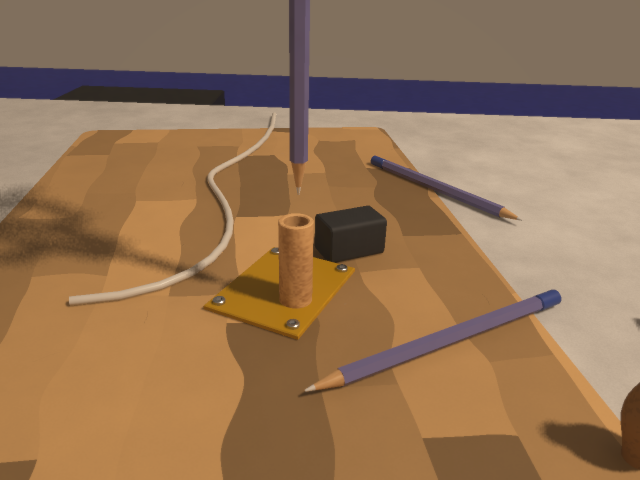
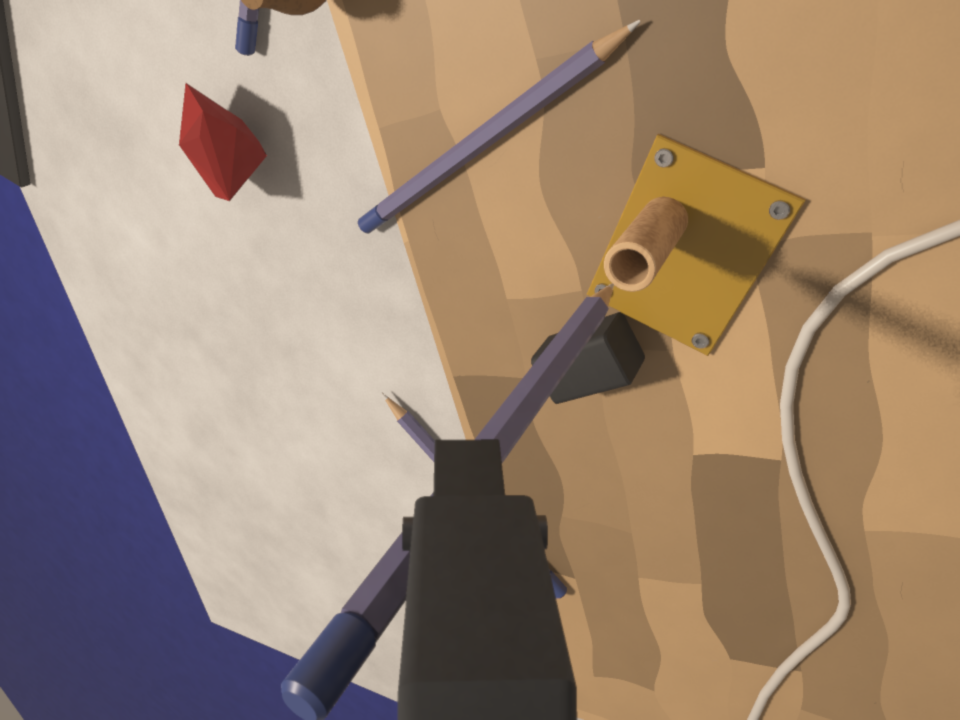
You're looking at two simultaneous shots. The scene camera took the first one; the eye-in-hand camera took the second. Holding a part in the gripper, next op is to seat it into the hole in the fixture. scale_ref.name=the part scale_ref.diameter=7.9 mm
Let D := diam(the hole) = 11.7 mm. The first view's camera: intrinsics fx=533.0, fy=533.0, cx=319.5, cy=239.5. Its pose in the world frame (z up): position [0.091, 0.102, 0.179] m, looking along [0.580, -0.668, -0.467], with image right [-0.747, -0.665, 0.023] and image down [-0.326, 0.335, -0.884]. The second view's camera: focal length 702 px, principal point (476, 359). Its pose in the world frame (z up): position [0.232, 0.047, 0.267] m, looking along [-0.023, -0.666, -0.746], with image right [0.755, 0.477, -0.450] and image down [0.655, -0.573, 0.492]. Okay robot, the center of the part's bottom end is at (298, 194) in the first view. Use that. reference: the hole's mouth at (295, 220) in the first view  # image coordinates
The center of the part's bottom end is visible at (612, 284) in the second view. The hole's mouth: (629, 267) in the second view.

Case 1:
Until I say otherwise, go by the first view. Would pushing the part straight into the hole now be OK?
Yes. It's lined up and straight, so push it straight in.
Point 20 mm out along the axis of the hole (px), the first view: (296, 179)
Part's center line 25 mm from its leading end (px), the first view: (298, 140)
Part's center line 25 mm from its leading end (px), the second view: (583, 323)
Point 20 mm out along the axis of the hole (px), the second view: (608, 295)
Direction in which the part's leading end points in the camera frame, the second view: [0.45, -0.49, 0.75]
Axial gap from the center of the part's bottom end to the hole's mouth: 0.0130 m
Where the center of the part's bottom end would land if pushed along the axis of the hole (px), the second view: (625, 266)
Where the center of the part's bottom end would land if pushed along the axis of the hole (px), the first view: (298, 220)
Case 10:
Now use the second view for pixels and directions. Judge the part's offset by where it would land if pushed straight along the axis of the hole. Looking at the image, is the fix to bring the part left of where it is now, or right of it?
The fix is to bring it right.
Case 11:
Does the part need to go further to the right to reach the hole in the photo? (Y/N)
Y
